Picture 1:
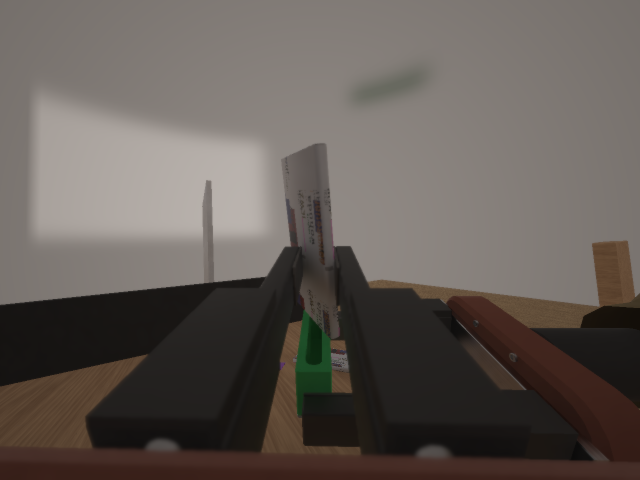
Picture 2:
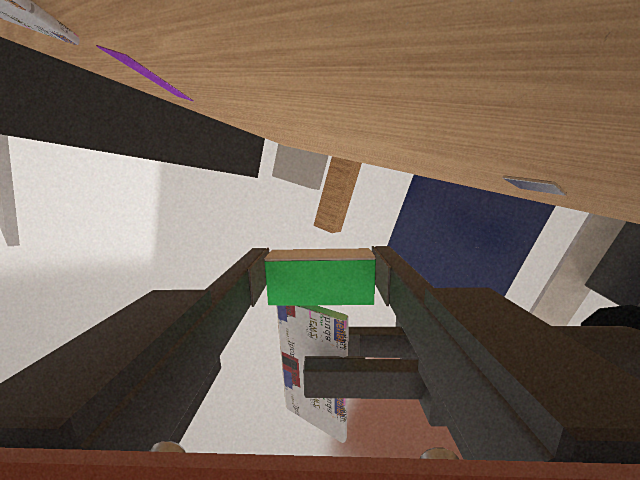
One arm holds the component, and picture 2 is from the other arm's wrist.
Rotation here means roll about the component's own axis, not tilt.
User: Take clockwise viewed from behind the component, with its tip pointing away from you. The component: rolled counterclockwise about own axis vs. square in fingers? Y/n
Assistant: Yes
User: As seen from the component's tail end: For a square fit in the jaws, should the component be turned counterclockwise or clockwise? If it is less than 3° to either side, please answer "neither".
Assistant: Clockwise
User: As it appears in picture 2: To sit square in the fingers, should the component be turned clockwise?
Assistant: No
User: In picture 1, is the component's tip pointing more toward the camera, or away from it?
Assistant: Away
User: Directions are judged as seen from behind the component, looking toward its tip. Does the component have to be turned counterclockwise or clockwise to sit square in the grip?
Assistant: Clockwise
